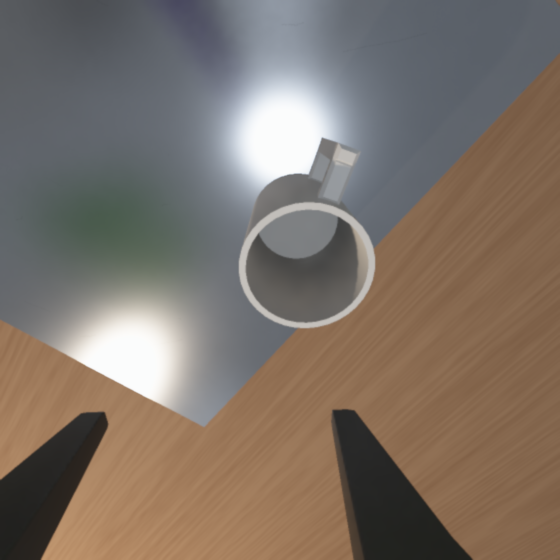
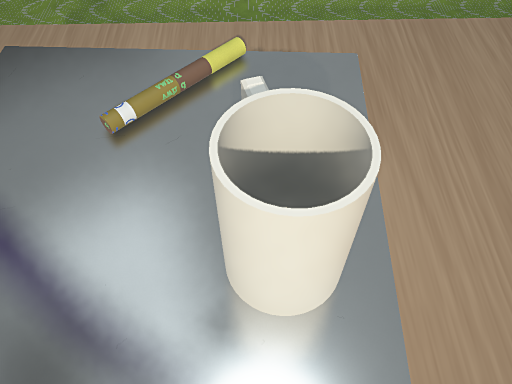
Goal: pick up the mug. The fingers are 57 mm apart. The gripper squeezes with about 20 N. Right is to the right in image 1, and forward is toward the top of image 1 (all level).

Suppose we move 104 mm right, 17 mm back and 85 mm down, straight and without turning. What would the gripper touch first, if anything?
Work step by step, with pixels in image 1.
Path of the gripper's tip: (219, 417) to (455, 308)
Height above the table: 207 mm to 122 mm
Nothing is in the way.
Answer: Nothing
